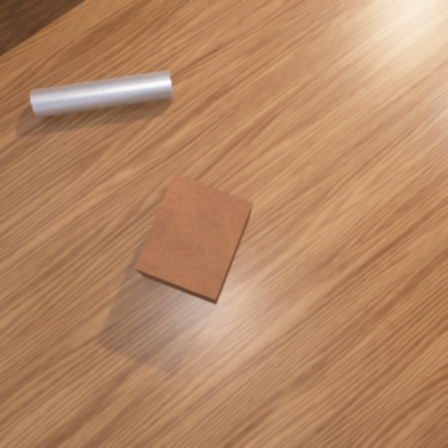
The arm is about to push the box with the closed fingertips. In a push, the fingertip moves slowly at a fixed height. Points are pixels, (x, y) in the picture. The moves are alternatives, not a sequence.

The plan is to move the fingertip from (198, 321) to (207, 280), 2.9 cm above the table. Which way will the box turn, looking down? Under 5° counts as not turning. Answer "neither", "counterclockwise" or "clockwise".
counterclockwise

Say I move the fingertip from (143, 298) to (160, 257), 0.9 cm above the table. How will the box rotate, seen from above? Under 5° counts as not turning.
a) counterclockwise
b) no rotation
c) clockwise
c

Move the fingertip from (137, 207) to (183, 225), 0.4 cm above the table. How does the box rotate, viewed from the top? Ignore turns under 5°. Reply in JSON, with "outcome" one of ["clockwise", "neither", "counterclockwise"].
{"outcome": "clockwise"}

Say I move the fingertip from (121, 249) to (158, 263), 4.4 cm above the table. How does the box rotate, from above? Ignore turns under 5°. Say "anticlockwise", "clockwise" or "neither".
anticlockwise

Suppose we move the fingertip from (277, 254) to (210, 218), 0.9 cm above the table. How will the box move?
It slides, and turns counterclockwise by about 40° (seen from above).

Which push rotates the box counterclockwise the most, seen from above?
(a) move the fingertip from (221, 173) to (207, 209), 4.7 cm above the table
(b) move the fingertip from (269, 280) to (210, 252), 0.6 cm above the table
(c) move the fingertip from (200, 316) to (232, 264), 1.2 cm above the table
(c)
